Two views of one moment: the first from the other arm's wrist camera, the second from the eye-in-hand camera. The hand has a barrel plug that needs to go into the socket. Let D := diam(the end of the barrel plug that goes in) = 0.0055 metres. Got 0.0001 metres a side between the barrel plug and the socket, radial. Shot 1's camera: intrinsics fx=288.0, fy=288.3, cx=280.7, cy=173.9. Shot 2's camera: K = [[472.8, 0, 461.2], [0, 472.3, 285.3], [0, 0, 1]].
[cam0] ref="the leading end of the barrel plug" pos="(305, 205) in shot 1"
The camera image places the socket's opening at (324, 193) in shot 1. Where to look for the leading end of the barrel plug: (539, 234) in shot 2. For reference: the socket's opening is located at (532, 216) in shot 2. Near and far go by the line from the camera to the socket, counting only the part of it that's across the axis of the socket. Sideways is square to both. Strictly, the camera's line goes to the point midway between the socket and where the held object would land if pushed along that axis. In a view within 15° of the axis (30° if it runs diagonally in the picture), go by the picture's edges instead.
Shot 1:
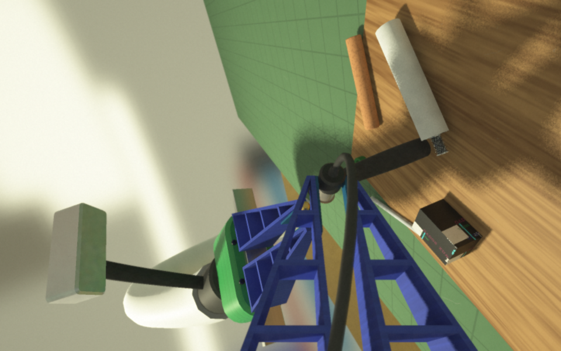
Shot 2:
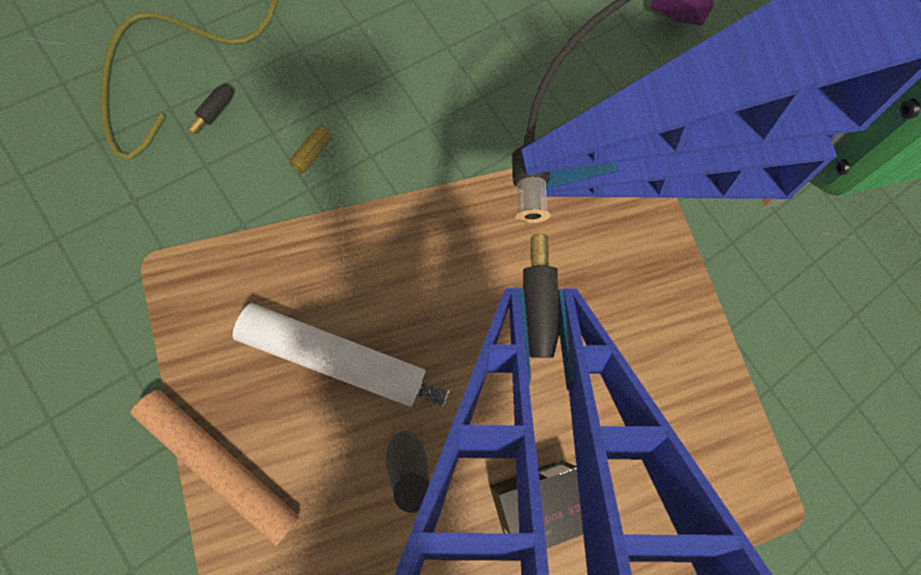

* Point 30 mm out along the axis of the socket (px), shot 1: (316, 213)
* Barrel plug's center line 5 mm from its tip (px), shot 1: (304, 208)
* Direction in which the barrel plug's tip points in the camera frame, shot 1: [-0.02, -0.44, -0.90]
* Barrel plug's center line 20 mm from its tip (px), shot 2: (540, 298)
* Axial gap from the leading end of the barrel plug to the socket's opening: 10.3 mm
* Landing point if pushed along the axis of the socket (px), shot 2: (537, 204)
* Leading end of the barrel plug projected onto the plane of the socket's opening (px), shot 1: (307, 198)
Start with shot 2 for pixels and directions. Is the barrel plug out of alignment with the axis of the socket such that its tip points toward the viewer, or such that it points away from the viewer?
Toward
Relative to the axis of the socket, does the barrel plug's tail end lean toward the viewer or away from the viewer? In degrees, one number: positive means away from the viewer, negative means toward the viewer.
+3
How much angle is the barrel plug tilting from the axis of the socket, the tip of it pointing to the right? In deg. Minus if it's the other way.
+1
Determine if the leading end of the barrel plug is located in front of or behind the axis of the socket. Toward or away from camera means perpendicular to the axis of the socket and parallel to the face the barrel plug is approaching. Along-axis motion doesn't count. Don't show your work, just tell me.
In front
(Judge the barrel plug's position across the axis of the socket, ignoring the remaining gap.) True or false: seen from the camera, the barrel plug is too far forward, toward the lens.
True
